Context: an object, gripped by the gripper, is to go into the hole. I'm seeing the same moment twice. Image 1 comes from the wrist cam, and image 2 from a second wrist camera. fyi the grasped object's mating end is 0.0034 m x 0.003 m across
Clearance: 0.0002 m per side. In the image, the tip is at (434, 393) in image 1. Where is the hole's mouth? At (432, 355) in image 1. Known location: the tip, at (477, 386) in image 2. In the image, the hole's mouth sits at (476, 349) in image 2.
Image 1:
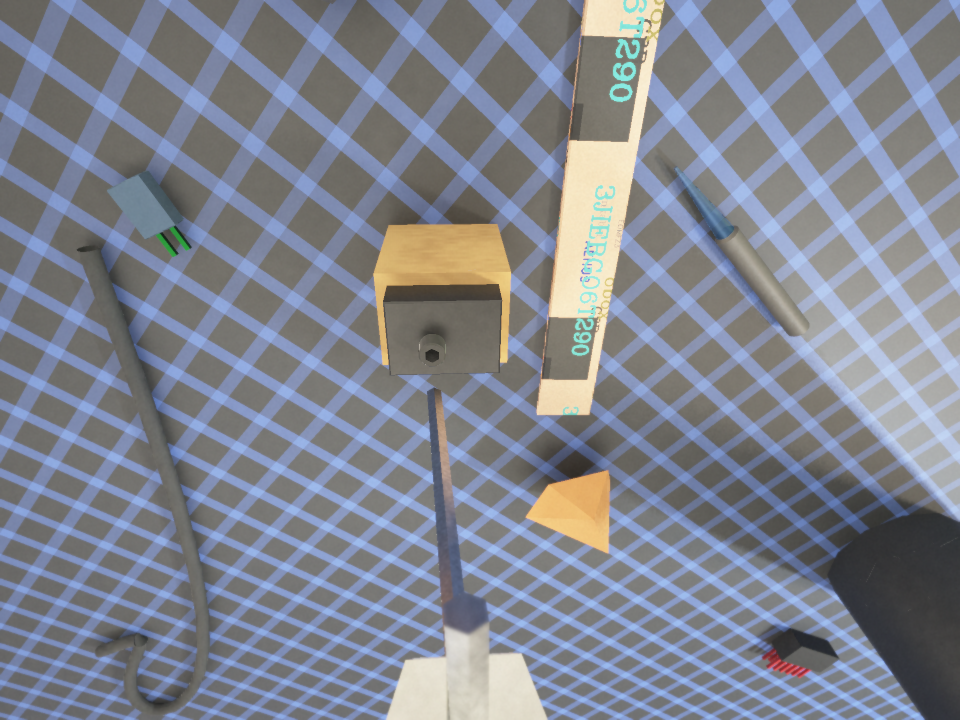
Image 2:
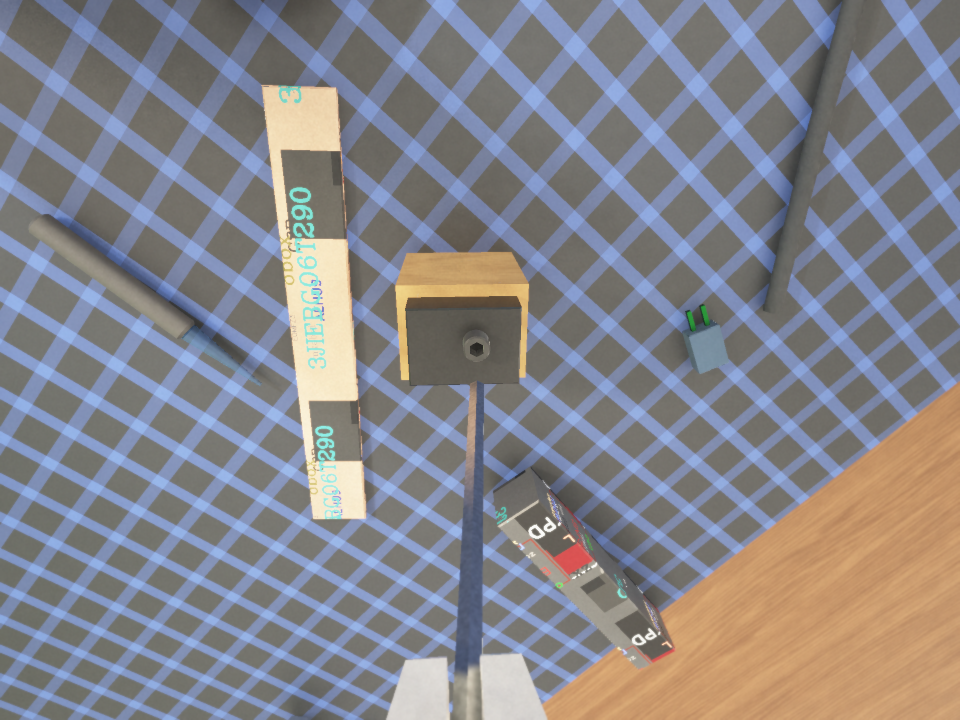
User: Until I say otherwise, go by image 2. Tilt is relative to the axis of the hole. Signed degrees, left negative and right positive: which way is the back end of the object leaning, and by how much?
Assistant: -4°
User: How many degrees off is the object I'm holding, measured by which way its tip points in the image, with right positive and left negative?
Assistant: 4°
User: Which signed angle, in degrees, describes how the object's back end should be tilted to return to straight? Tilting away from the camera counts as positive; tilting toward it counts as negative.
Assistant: -4°
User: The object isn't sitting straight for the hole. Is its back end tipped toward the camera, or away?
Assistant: Away
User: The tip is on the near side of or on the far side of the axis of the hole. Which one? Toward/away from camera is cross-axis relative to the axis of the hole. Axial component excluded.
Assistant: far side
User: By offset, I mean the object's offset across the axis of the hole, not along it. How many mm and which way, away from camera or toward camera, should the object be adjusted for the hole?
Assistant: 1.1 mm toward the camera.
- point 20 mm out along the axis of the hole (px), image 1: (430, 404)
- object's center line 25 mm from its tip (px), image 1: (441, 468)
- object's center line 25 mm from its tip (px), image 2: (474, 461)
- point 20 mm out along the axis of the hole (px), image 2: (481, 385)
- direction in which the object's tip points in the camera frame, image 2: [0.01, -0.46, 0.89]
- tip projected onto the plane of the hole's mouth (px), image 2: (473, 354)
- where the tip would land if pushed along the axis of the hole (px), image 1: (435, 351)
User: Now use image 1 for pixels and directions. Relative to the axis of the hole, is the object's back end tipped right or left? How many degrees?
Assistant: 4° right
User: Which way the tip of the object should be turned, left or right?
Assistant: It should be turned to the right.
